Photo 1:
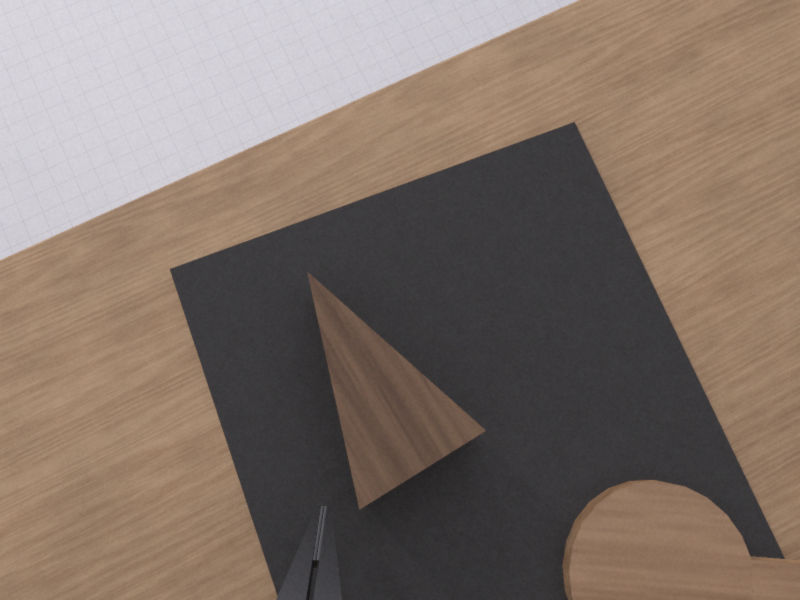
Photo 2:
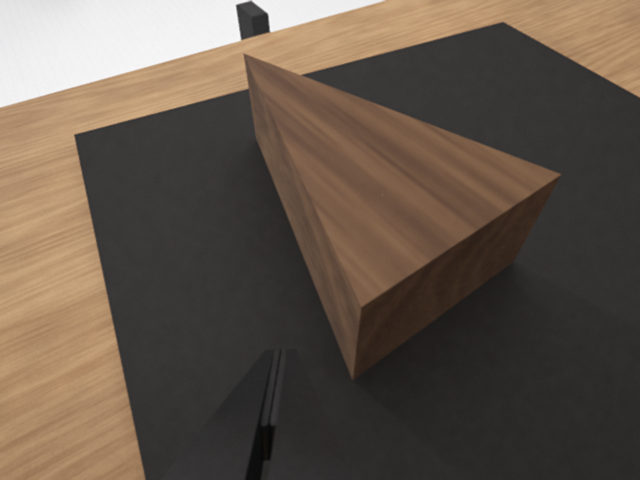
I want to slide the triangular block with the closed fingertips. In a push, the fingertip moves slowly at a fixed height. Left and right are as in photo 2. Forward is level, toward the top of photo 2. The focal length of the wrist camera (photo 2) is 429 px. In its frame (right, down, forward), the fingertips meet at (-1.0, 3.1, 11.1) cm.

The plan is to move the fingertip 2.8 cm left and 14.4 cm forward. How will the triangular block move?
It slides along with almost no turn.
